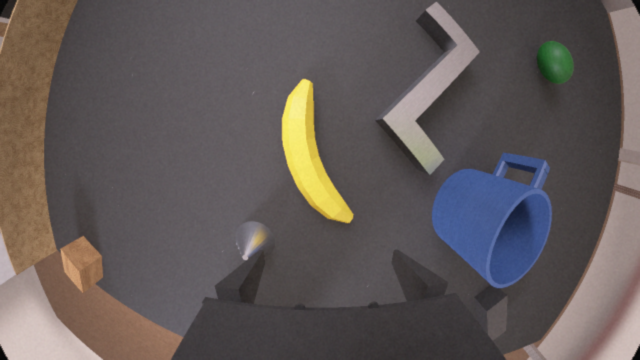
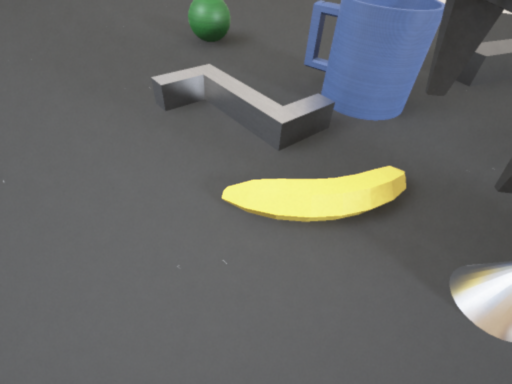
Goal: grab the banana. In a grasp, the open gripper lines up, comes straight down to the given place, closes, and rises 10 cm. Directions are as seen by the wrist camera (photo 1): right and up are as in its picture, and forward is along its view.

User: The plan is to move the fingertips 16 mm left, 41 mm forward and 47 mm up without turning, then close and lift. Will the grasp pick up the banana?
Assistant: Yes

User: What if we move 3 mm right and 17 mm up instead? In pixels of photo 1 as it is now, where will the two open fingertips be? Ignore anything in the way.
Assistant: (267, 234) and (398, 234)

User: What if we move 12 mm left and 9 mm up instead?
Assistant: (247, 243) and (377, 245)

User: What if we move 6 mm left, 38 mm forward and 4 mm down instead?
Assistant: (268, 246) and (372, 246)

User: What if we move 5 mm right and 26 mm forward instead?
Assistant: (277, 246) and (388, 246)
